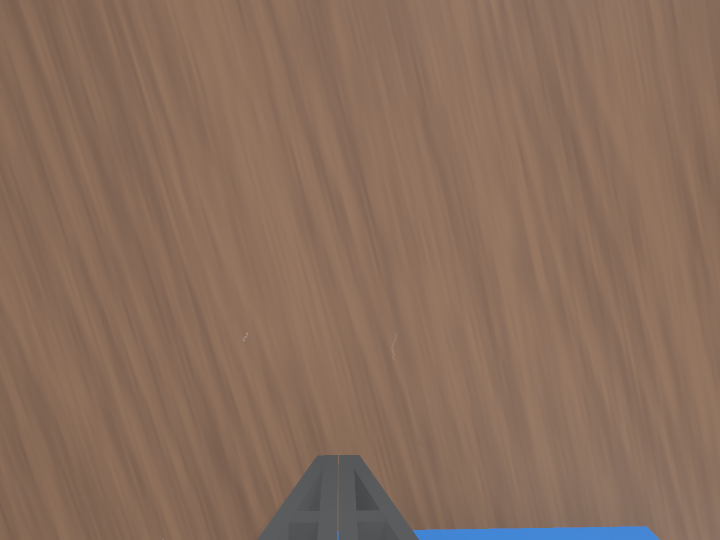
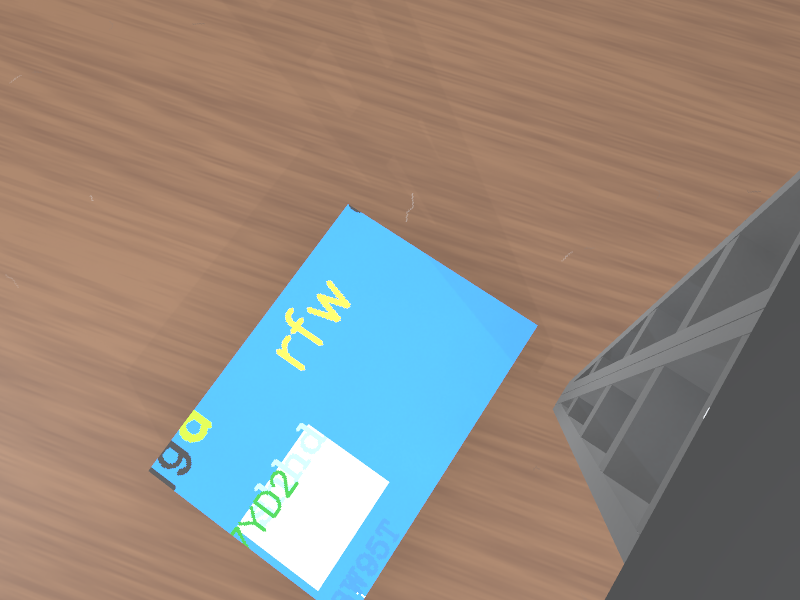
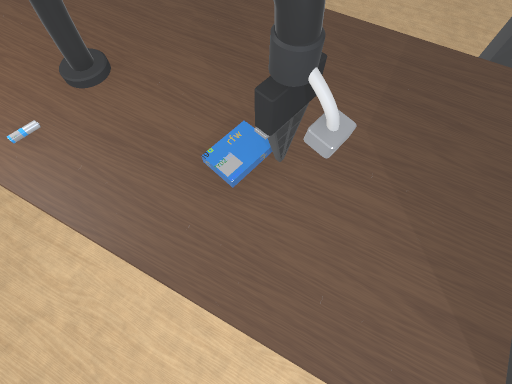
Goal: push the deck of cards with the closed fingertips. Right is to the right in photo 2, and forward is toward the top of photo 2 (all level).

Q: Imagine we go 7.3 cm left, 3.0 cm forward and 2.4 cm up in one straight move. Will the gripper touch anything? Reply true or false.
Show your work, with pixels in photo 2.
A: Path of the gripper's tip: (575, 404) to (327, 289)
Height above the table: 1.2 cm to 3.6 cm
After 1.9 cm, a finger hits the deck of cards at (502, 379).
Answer: true
